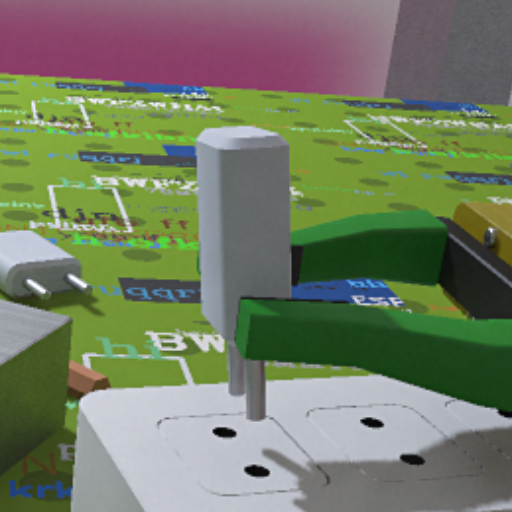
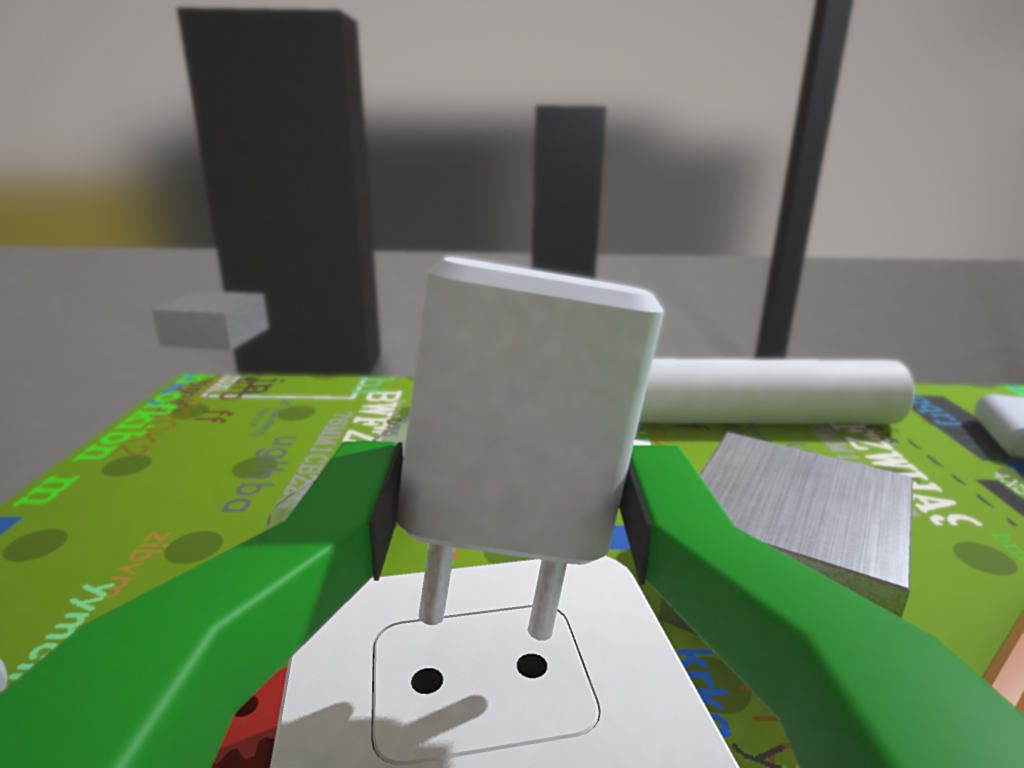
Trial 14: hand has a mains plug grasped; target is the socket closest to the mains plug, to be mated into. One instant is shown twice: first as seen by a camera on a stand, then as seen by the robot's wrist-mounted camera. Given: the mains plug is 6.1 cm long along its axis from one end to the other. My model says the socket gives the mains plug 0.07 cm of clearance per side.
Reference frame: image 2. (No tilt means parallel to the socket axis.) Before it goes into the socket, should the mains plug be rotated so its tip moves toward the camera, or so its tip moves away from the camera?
It should be rotated so its tip moves away from the camera.
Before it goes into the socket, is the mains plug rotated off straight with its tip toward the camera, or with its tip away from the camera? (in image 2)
It's rotated with its tip toward the camera.
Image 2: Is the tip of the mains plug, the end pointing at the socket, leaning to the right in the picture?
No
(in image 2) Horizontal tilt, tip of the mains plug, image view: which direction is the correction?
Right
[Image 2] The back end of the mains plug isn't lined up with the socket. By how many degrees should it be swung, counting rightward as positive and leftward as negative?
-9°
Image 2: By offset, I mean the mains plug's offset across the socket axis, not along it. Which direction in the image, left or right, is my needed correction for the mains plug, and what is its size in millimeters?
Left, 0.9 mm
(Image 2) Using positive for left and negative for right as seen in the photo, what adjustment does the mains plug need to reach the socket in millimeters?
+0.9 mm
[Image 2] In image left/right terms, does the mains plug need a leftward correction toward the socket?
Yes
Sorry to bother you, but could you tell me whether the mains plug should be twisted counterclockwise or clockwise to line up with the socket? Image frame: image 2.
Counterclockwise
